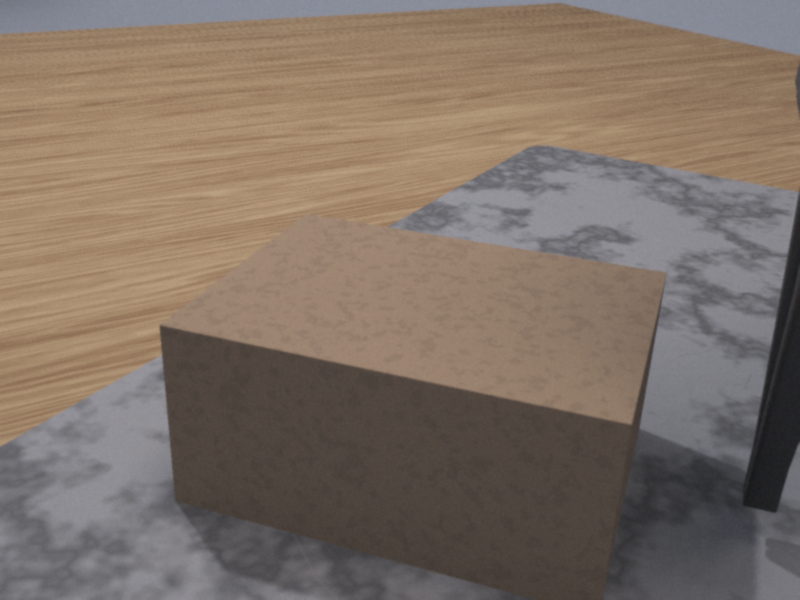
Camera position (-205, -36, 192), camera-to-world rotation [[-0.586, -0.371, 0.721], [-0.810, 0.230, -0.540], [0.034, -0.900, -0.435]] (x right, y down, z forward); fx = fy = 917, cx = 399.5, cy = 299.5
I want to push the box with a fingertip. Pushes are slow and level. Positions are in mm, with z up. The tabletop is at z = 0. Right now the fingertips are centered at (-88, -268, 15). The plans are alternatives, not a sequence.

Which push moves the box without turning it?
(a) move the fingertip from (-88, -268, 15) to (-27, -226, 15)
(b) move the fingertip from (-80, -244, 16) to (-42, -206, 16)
(a)

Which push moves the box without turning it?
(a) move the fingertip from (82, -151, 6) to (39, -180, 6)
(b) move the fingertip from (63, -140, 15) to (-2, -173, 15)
(a)

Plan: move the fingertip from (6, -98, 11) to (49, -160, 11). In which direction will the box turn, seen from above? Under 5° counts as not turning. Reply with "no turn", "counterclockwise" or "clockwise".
clockwise

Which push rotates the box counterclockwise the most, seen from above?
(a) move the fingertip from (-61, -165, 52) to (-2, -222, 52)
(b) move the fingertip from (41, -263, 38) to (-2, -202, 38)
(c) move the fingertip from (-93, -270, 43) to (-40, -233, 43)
(a)

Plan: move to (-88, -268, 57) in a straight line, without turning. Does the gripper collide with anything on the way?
No.

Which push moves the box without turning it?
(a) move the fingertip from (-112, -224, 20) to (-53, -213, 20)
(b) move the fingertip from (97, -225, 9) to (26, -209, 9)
(a)

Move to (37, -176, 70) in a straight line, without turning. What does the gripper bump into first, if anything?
The box

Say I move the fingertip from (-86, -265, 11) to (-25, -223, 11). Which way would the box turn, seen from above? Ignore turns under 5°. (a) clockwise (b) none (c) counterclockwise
b

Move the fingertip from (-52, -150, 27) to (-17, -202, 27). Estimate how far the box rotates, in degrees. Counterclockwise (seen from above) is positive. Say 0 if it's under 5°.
12
